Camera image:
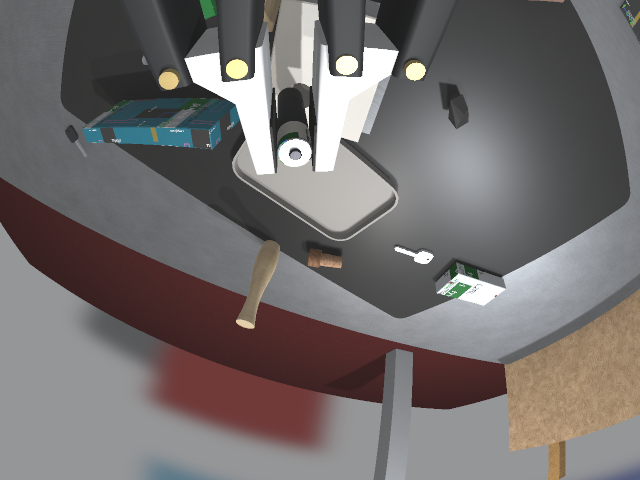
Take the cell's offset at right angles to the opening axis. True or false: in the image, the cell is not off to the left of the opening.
False

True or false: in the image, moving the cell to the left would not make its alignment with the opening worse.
False

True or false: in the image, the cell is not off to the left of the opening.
False

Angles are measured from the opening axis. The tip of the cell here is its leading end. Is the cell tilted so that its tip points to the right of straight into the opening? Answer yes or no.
no

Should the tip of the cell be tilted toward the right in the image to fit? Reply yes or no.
yes

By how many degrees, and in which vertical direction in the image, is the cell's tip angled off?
4° up
